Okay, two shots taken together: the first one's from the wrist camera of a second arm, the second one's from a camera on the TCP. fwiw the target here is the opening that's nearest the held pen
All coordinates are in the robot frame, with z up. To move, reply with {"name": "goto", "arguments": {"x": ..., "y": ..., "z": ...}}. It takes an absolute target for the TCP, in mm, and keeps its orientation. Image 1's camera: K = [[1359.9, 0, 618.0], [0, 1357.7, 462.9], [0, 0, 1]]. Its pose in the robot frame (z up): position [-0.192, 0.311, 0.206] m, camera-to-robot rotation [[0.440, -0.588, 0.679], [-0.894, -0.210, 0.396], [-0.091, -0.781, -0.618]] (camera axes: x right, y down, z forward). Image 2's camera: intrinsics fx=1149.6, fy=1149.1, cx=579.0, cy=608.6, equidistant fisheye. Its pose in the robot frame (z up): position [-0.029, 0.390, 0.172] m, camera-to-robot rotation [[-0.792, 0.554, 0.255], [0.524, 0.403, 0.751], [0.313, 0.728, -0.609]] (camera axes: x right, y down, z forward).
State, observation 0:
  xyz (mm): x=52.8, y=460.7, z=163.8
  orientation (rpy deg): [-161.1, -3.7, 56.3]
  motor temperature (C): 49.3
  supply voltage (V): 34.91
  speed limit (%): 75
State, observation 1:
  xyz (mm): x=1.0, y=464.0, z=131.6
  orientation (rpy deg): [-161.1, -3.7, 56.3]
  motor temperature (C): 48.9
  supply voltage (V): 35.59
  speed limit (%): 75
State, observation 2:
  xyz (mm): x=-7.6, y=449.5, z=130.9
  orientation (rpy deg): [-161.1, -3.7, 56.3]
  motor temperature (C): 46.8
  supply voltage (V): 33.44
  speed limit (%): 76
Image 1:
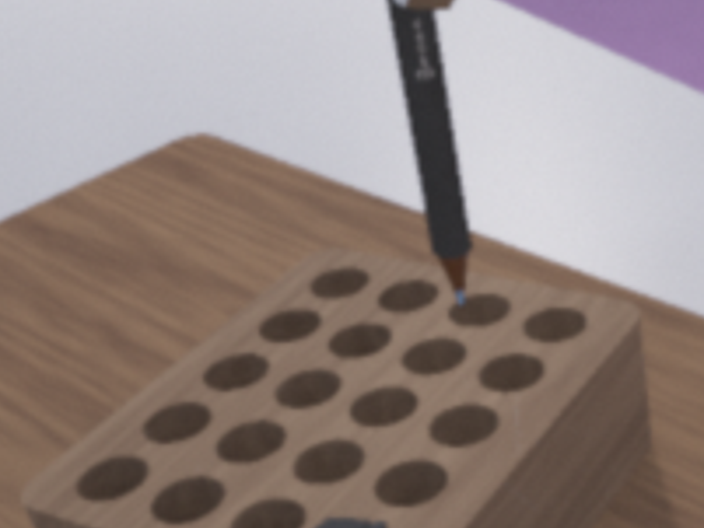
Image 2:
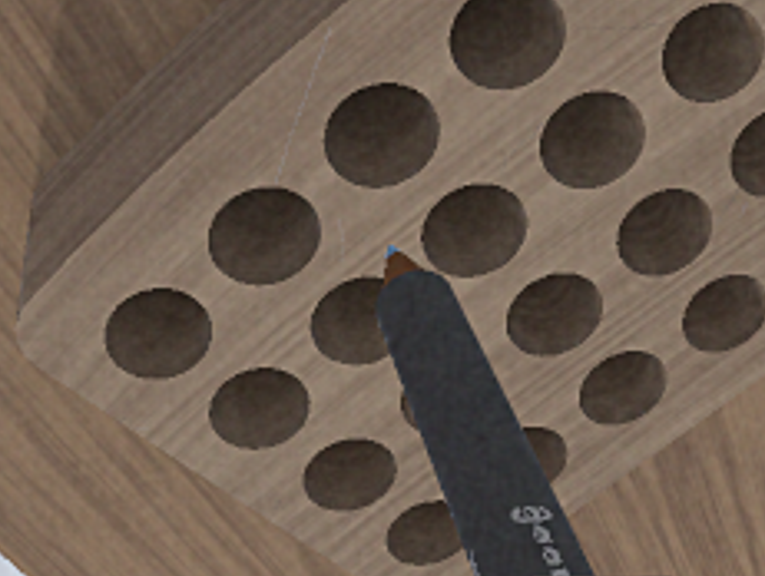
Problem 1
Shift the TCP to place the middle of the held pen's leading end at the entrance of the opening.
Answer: {"name": "goto", "arguments": {"x": -10.8, "y": 452.5, "z": 101.9}}

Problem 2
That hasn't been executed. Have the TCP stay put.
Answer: {"name": "goto", "arguments": {"x": -7.6, "y": 449.5, "z": 130.9}}
